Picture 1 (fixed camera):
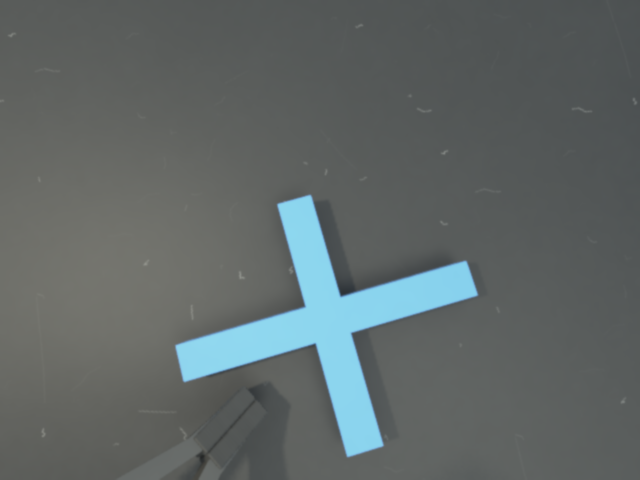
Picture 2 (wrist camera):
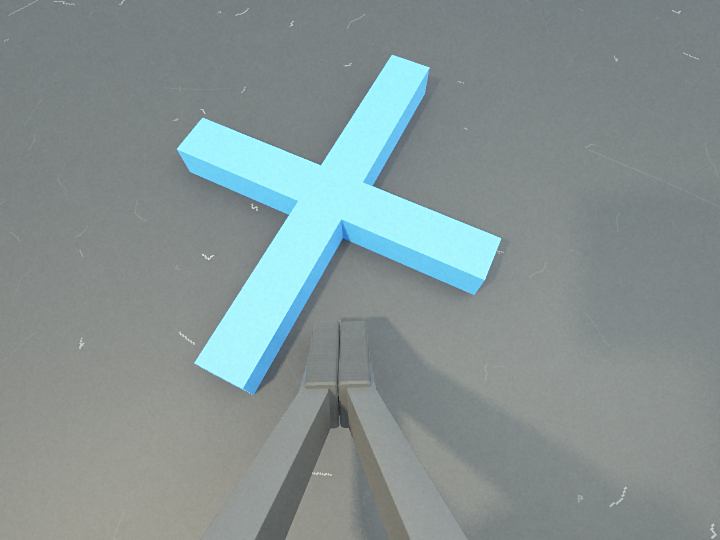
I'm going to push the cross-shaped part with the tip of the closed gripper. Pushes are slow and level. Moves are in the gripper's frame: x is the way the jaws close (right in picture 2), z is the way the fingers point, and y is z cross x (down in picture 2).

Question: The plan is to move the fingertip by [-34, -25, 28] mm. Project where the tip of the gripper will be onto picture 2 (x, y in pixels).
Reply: [238, 234]

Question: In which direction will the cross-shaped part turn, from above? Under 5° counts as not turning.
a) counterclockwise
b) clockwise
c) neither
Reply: b
